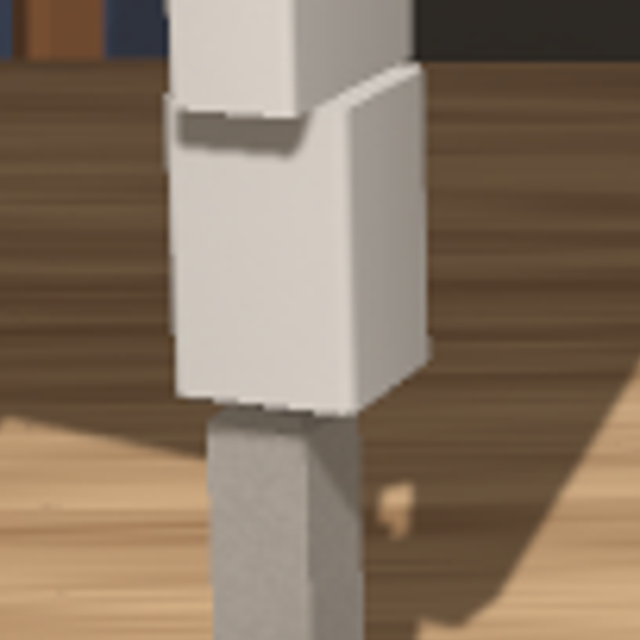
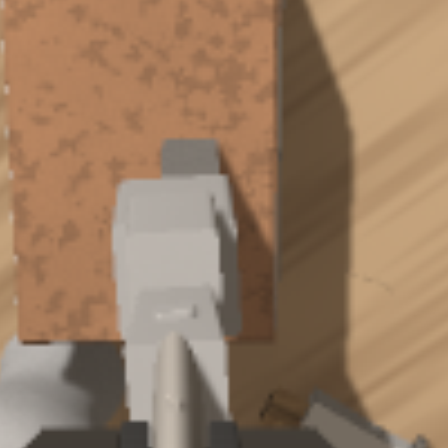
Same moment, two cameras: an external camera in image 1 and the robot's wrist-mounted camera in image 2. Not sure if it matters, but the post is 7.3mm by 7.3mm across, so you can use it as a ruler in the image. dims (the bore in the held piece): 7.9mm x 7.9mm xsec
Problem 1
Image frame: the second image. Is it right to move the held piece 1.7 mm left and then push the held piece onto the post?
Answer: No. That move goes the wrong way. Roll the held piece 3 deg clockwise, as seen from its rear end. Move the held piece 1.7 mm right. Then guide it straight on.
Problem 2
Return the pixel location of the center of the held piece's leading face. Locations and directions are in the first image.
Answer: (304, 379)
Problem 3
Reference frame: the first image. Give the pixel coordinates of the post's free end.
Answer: (282, 397)
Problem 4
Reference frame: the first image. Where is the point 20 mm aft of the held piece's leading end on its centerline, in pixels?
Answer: (295, 84)
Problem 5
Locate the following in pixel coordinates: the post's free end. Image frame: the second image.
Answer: (191, 228)
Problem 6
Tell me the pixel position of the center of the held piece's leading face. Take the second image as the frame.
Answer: (176, 230)
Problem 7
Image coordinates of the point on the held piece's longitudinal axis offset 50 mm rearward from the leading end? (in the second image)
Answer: (178, 382)
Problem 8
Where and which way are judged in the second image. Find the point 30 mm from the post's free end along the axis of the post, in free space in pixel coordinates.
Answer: (193, 305)
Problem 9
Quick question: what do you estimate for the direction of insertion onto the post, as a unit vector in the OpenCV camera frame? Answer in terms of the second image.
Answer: [0.00, -0.37, 0.93]
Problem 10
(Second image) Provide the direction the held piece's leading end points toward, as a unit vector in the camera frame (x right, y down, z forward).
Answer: [0.00, -0.37, 0.93]
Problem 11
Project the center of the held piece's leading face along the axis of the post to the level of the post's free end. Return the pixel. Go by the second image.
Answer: (176, 227)
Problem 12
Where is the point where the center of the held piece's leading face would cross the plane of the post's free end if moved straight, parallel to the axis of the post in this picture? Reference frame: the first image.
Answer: (304, 401)
